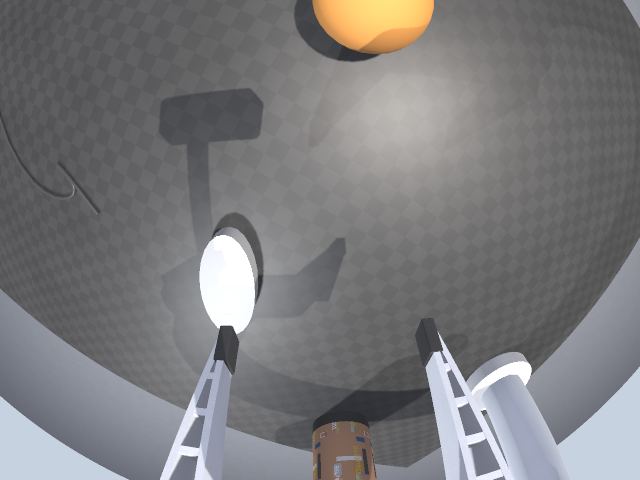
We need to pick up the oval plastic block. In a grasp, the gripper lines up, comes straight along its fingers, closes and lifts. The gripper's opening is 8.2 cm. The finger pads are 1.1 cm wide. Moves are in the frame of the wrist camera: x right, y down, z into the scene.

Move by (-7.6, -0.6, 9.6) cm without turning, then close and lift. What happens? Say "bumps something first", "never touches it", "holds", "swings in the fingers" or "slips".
holds

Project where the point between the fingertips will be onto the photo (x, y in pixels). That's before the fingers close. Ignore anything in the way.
(226, 284)

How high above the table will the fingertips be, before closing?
0.9 cm

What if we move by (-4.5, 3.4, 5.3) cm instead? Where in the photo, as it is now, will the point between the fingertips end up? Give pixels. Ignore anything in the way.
(255, 356)

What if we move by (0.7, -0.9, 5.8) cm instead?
(336, 291)

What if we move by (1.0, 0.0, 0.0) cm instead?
(351, 333)

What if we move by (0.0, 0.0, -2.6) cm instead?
(329, 355)

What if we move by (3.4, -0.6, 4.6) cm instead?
(382, 298)

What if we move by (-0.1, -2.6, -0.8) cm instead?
(326, 277)

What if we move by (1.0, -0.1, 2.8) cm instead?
(344, 315)
